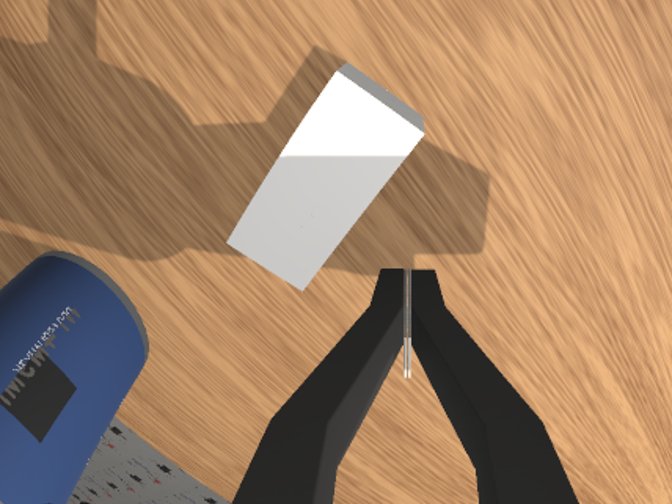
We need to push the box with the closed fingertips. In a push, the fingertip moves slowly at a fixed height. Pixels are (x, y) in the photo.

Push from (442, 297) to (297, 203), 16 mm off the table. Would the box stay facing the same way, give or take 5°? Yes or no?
No
